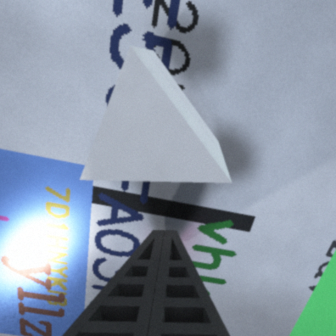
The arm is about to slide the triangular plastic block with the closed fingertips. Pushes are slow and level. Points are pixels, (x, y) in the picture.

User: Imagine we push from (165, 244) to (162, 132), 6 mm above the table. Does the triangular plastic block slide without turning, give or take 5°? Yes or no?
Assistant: Yes
